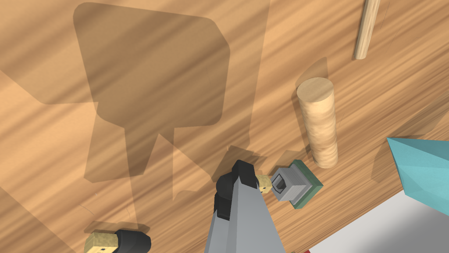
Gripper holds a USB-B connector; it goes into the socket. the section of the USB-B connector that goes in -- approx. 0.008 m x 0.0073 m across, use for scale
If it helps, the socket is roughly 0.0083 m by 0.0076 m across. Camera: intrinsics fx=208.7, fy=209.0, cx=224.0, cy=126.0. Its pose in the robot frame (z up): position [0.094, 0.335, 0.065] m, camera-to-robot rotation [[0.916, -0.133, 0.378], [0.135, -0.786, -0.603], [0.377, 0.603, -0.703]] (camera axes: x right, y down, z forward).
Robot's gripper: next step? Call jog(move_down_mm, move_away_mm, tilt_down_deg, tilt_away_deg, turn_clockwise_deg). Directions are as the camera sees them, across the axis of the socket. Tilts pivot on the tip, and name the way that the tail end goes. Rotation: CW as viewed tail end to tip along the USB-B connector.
jog(0.1, 0.1, 0, 0, 0)
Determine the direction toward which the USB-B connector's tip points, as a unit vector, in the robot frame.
[0.94, -0.33, 0.00]
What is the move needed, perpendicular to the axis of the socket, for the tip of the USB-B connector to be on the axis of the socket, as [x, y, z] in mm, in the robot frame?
[0.0, -0.1, 0.0]
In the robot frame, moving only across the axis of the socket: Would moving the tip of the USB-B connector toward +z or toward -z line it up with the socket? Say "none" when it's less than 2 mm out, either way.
none
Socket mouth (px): [279, 184]
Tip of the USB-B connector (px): [266, 184]
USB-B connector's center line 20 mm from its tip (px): [239, 185]
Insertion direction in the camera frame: [0.82, 0.13, 0.56]
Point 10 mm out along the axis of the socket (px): [267, 184]
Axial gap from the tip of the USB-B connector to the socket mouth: 10.3 mm
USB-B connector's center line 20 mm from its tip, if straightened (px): [239, 185]
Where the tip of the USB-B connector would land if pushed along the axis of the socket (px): [279, 184]
